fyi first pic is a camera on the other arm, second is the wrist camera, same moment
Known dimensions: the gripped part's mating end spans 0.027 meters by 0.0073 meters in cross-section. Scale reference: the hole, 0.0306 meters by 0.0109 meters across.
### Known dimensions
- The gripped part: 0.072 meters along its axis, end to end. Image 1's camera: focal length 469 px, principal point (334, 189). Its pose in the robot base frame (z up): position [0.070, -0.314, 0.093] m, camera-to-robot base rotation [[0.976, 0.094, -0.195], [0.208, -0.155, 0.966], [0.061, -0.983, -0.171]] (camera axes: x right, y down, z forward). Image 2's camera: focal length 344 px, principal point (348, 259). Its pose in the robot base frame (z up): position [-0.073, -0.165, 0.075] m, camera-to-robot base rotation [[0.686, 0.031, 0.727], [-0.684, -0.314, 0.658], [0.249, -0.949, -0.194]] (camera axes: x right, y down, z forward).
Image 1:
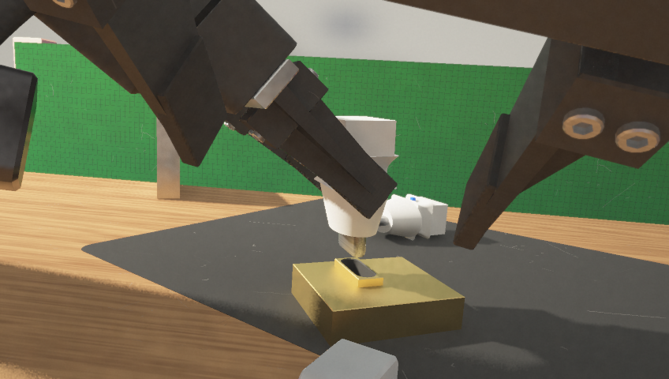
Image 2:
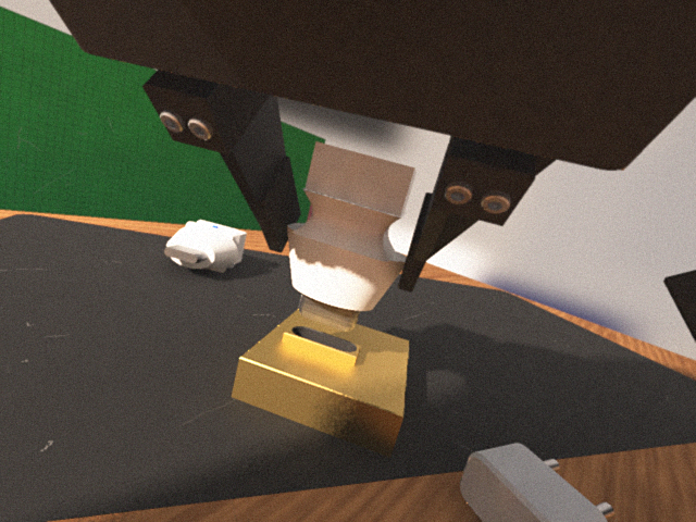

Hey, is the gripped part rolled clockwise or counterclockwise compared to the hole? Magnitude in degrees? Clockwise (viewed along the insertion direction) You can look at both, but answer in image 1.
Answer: 0°
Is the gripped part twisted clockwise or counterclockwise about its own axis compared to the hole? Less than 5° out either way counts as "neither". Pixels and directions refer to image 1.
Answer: neither
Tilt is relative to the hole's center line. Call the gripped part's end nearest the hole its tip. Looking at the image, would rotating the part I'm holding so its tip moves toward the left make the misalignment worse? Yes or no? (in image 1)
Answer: No
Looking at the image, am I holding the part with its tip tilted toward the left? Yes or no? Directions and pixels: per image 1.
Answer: No
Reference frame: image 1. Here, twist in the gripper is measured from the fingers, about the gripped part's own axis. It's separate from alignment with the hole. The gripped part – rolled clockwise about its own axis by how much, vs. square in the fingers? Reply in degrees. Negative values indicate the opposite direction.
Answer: 0
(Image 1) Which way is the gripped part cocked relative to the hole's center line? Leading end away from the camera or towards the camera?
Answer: Away
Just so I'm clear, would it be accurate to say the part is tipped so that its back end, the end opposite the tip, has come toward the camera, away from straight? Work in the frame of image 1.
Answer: Yes
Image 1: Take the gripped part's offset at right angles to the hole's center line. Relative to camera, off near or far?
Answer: Near
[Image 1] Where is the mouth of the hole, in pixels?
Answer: (357, 267)
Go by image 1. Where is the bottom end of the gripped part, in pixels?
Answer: (351, 250)
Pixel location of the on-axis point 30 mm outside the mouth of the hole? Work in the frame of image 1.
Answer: (361, 215)
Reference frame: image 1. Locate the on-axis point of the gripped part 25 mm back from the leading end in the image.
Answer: (353, 206)
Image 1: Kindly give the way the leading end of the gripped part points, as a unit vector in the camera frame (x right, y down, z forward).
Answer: [-0.03, 0.98, 0.20]
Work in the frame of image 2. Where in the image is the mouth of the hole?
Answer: (324, 338)
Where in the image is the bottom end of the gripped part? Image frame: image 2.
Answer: (325, 321)
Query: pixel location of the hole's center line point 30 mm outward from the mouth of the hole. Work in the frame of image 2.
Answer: (339, 277)
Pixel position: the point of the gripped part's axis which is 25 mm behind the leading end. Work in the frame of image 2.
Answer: (339, 269)
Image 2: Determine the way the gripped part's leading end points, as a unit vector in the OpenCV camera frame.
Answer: [-0.26, 0.94, 0.24]
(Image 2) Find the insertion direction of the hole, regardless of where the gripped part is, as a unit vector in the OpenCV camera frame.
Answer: [-0.25, 0.95, 0.19]
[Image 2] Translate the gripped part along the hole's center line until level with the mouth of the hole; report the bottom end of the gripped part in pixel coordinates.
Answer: (320, 341)
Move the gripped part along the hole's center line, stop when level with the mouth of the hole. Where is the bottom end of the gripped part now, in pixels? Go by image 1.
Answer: (350, 267)
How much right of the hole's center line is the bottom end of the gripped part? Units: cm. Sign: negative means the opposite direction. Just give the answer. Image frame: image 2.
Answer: -0.13
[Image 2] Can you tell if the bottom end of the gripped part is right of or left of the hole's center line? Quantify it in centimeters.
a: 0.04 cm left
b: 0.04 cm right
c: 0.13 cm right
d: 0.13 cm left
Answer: d
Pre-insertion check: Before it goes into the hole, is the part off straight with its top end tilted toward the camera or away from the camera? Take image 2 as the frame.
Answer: Its top end is tilted 3° toward the camera.
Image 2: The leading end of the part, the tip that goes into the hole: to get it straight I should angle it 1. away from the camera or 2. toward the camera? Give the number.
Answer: 2
